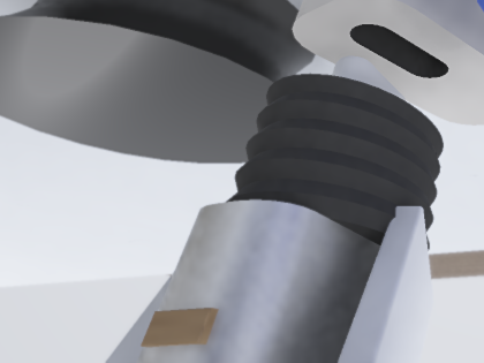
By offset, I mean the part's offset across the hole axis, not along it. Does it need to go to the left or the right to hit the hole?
right
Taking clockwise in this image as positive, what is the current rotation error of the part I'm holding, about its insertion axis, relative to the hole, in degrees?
+19°
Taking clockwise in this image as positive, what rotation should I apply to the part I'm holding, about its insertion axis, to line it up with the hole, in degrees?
-19°
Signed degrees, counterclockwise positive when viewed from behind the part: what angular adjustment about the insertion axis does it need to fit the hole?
+19
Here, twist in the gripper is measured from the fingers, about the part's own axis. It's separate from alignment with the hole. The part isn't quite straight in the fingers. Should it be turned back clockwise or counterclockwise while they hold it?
It should be turned back clockwise, 14 degrees.
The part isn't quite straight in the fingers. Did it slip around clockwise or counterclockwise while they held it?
It slipped around counterclockwise, 14 degrees.
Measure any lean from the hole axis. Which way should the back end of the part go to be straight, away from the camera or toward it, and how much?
Away from the camera, 2 degrees.
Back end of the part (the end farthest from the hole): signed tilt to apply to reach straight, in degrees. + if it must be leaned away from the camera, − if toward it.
2°
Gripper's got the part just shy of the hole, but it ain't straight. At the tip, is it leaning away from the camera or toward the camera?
Away
